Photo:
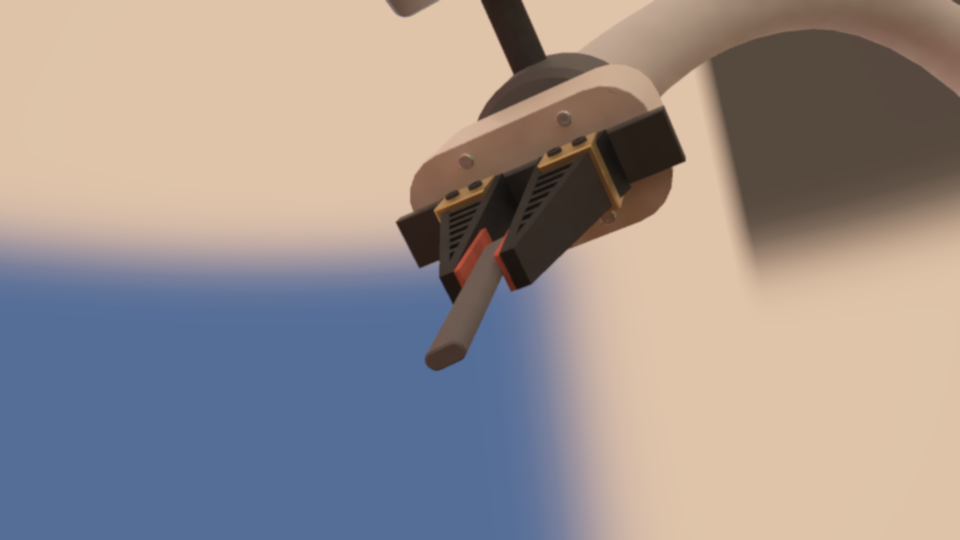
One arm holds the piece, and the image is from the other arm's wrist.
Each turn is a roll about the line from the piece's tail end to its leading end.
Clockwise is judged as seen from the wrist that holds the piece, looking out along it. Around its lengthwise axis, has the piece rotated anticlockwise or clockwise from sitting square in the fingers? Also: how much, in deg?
Clockwise, 4.8°

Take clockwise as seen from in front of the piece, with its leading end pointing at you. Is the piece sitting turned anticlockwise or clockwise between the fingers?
Anticlockwise

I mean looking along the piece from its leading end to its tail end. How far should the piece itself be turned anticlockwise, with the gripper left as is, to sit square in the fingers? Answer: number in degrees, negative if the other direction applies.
-4.8
